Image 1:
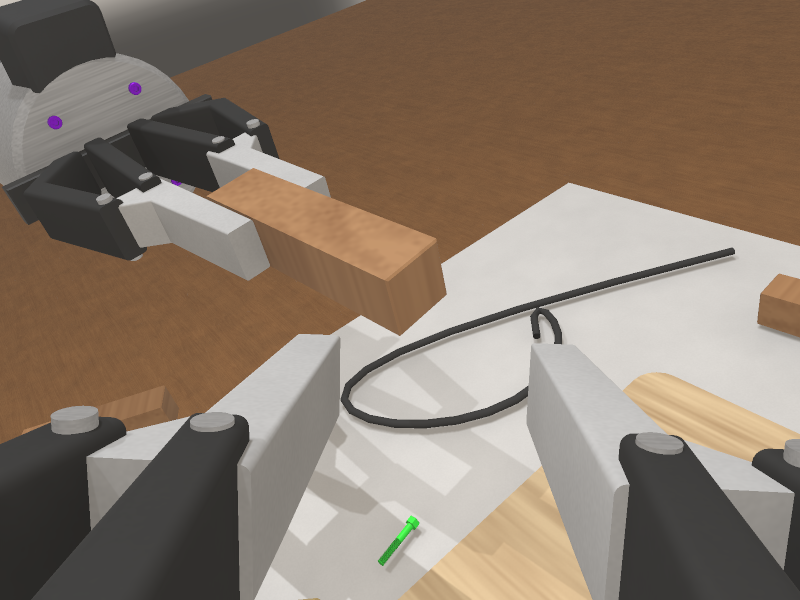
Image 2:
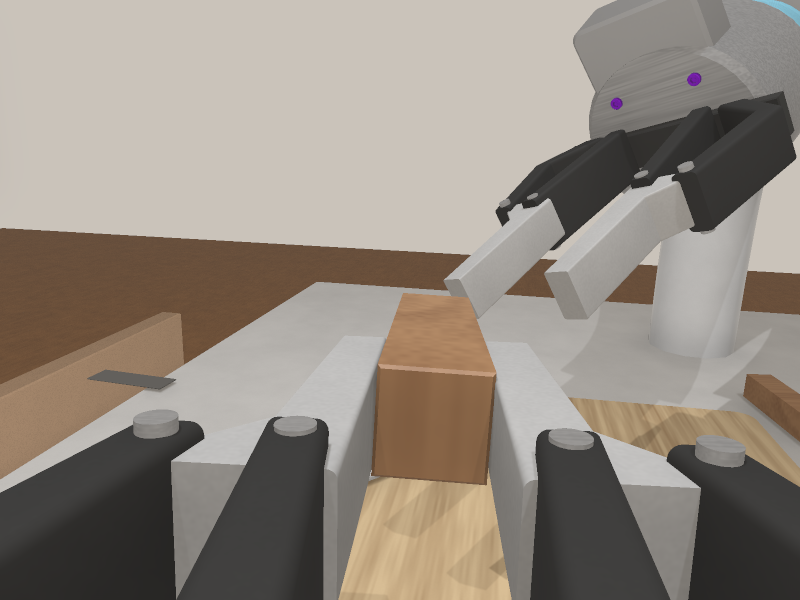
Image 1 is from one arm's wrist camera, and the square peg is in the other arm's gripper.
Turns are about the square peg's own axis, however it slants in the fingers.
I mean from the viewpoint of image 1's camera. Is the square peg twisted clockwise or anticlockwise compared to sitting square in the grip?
anticlockwise
